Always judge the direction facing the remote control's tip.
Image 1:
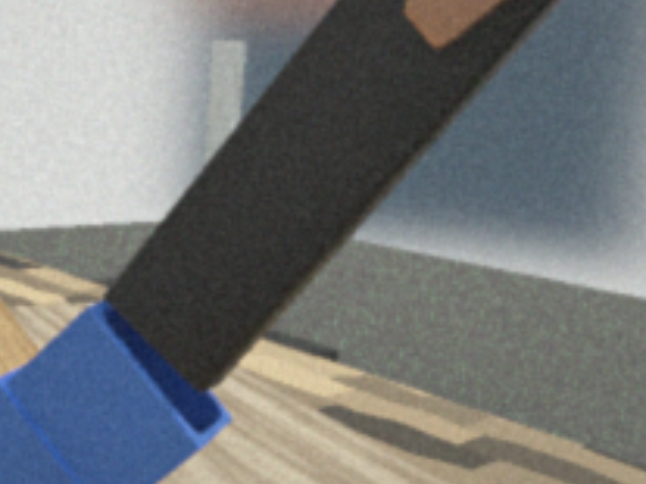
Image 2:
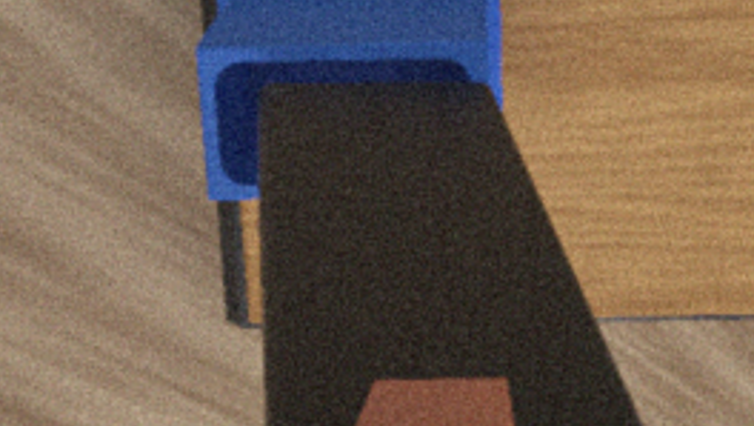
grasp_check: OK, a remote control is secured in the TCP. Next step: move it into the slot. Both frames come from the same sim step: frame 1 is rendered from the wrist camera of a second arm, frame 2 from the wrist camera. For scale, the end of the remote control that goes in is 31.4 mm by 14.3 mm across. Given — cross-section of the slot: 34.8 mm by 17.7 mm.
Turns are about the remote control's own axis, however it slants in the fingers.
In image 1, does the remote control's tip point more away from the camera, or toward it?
Away
